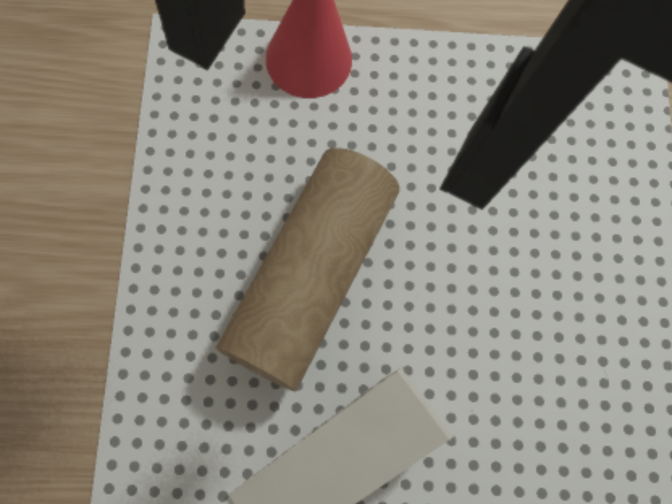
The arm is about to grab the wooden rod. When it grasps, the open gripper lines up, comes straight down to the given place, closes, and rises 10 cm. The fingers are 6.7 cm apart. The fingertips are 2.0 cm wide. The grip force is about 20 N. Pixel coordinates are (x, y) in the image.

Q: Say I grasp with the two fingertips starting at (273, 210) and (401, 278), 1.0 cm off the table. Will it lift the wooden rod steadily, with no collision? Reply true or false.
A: true
